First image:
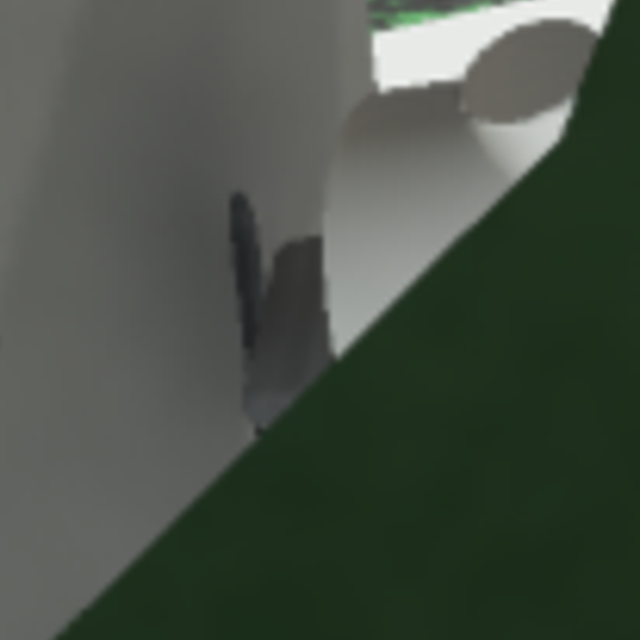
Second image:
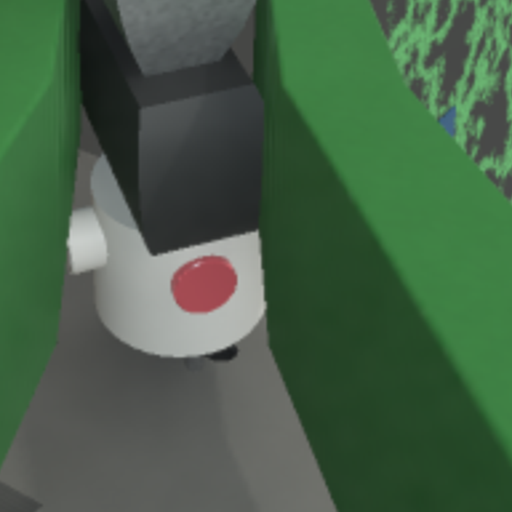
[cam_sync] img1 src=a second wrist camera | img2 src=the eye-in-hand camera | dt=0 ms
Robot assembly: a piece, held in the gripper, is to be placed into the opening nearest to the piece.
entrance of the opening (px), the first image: (255, 323)
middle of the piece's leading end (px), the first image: (268, 334)
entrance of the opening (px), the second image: (189, 336)
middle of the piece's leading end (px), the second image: (183, 340)
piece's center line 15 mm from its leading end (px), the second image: (173, 186)
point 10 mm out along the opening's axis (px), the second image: (191, 230)
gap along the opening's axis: 1 mm
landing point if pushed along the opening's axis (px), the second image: (183, 350)
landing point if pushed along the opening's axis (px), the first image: (239, 339)

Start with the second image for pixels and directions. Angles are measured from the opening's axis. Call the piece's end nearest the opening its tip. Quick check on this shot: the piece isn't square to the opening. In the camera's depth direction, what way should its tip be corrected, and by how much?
Toward the camera, 5°

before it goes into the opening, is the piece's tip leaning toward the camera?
no

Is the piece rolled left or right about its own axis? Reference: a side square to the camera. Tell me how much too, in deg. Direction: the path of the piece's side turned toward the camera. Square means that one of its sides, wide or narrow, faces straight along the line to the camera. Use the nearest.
15 deg right

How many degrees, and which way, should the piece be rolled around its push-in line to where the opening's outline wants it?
38° counterclockwise.

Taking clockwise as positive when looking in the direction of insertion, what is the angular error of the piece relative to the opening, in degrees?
38°

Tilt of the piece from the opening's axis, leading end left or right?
right

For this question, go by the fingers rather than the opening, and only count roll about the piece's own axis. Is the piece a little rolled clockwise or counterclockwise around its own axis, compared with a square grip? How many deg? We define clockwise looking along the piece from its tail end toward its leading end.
17 deg counterclockwise

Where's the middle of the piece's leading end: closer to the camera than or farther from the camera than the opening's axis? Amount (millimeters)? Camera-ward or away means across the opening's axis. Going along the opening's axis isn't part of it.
2 mm closer

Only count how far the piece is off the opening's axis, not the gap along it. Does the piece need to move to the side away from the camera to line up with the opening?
Yes
